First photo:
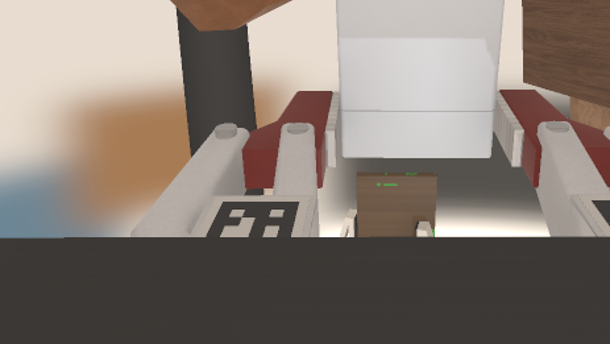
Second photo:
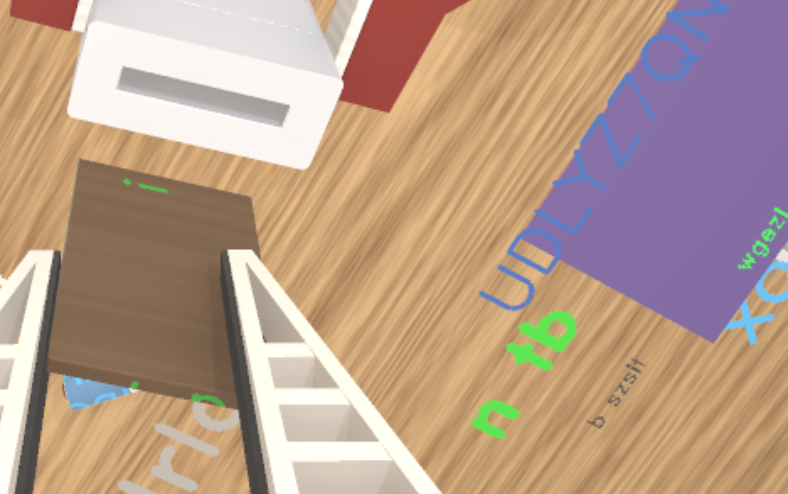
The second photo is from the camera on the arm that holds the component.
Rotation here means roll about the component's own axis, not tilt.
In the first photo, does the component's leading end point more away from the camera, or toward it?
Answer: Toward
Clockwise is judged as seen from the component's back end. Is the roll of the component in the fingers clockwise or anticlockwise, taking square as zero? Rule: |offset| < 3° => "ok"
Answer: Clockwise
